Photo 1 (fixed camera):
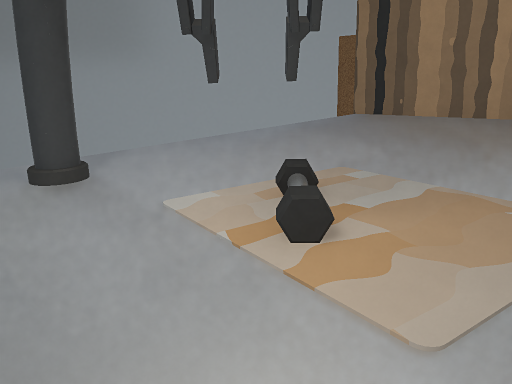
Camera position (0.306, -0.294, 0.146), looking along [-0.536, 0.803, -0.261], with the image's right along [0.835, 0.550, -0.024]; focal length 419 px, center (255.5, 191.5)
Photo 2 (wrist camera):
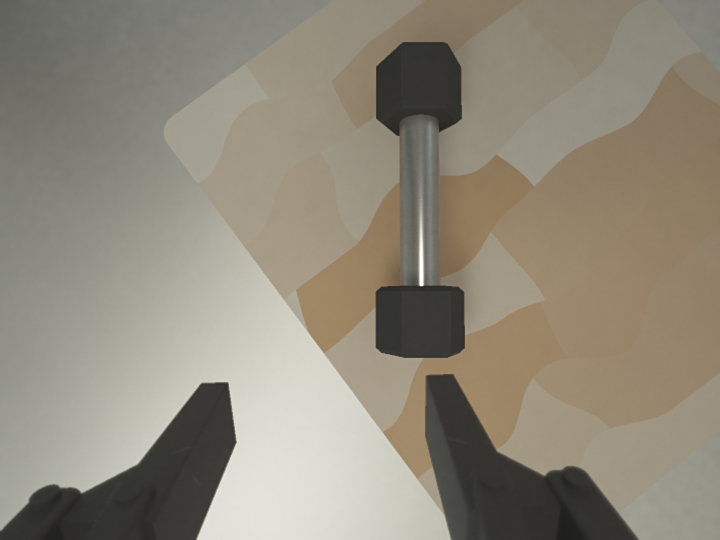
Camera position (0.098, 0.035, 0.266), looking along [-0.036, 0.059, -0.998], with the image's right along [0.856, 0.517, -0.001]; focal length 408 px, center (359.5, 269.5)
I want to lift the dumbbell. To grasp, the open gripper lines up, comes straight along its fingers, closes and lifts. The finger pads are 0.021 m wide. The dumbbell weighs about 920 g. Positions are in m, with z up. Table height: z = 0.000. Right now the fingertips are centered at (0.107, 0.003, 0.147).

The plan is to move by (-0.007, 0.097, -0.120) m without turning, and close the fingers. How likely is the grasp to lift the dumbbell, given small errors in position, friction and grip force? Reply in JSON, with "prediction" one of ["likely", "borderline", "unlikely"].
{"prediction": "borderline"}
